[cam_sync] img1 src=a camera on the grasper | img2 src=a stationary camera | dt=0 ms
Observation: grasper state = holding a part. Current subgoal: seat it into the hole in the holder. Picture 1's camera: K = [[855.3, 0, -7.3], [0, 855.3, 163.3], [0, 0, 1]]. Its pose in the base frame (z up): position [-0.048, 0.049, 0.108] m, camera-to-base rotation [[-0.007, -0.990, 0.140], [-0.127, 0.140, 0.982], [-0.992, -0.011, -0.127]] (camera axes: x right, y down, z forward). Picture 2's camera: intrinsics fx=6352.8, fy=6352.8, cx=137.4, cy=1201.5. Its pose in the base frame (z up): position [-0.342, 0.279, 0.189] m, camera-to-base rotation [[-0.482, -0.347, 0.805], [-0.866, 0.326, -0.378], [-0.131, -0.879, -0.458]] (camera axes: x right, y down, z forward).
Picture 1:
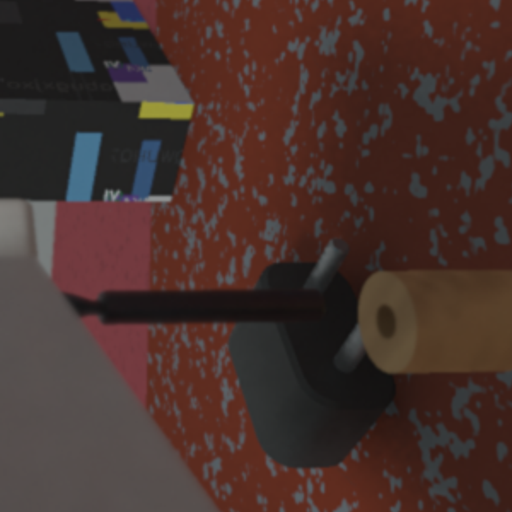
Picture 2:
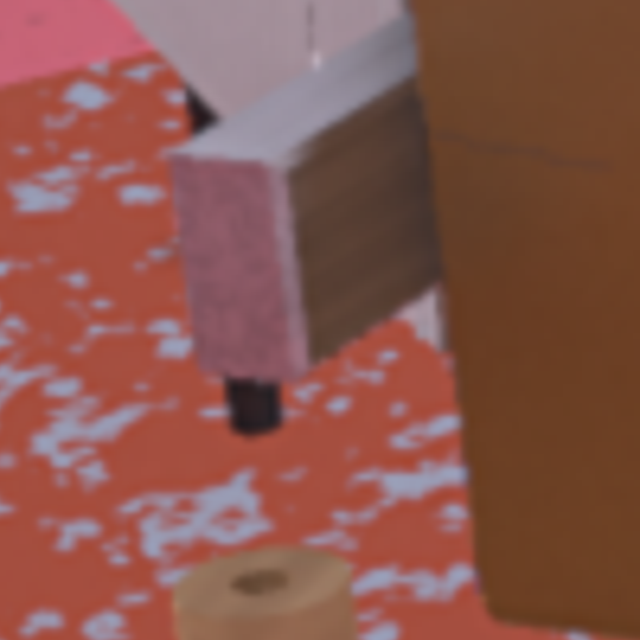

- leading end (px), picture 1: (318, 305)
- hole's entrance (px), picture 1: (385, 321)
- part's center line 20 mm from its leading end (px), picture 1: (116, 307)
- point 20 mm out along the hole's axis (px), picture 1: (192, 324)
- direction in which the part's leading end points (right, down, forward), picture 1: [0.99, 0.01, 0.13]
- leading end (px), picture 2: (257, 428)
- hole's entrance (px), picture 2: (261, 581)
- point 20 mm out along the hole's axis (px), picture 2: (215, 237)
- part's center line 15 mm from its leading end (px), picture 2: (223, 168)
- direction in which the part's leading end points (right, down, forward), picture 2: [0.13, 0.88, 0.46]
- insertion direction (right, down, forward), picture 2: [0.13, 0.88, 0.46]
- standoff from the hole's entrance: 8 mm
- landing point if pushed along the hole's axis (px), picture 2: (275, 563)
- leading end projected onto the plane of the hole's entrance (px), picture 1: (395, 304)
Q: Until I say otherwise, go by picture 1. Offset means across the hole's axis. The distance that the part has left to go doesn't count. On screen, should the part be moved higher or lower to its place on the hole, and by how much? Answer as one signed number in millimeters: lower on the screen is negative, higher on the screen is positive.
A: -2 mm
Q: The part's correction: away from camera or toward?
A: Away from the camera.
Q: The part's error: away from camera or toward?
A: Toward the camera.
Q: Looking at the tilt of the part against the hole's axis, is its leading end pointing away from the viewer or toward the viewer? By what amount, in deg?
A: 0.0°
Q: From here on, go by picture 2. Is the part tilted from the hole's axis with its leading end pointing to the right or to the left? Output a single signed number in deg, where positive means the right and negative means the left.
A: -0.1
